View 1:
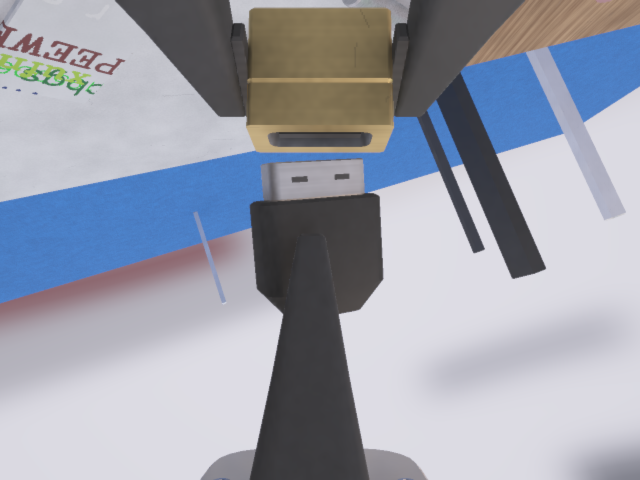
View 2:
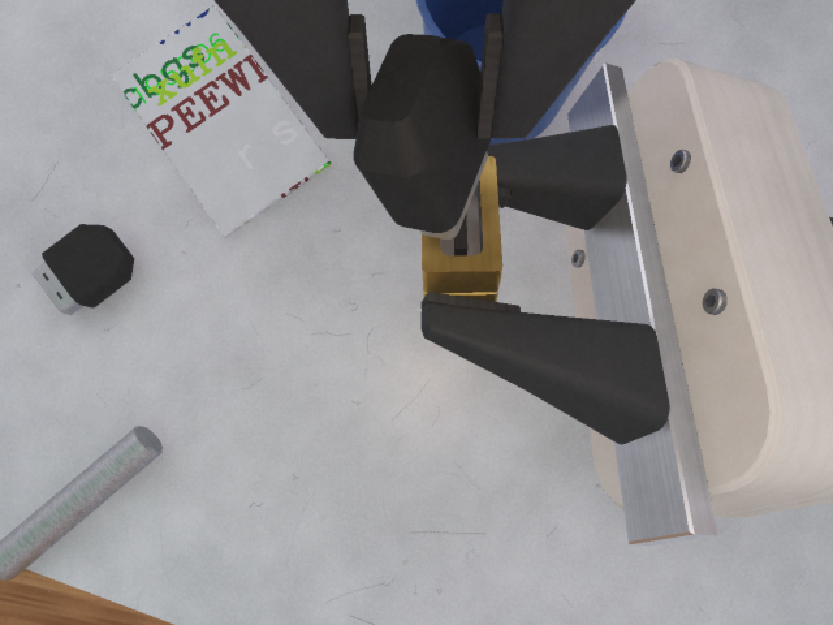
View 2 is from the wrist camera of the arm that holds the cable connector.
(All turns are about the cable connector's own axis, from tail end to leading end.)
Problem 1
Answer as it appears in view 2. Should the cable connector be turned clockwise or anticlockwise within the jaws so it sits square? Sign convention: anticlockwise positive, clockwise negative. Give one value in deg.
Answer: 22
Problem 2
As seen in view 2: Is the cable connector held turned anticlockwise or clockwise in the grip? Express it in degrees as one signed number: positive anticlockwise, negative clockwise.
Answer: -22
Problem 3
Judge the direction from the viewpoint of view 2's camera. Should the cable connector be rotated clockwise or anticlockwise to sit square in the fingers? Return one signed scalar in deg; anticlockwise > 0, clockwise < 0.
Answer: 22
